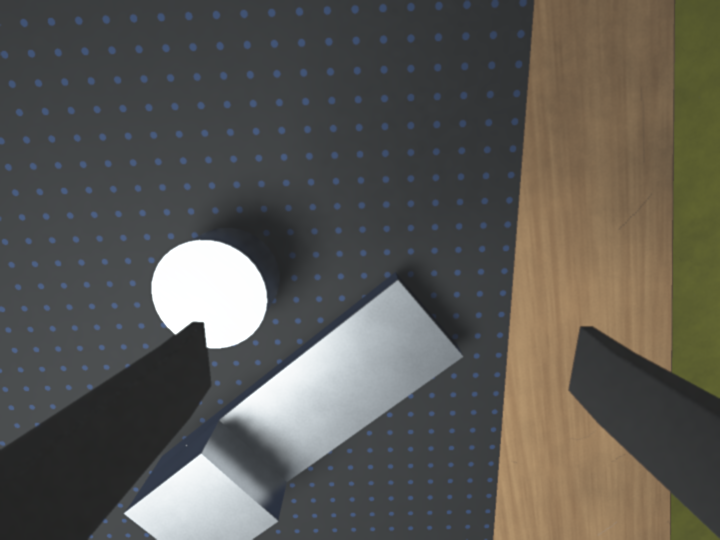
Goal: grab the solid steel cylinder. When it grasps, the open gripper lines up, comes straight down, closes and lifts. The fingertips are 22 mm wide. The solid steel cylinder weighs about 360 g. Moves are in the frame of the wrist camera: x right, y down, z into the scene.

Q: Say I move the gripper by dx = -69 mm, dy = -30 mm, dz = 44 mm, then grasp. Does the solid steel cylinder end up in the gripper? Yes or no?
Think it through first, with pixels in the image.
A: Open fingertips: (80, 259) and (347, 263)
Their height above the table: 21 mm
Way in: clear.
The fingers overlap it by 7 mm from their tips.
Width at the pads: 44 mm
Once gripped, the pads press on it about 10° from head-on.
Weight: about 360 g
Center of mass: (221, 285), 13 mm horizontally from the middle of where it's gripped
The pads can hold that.
Answer: Yes
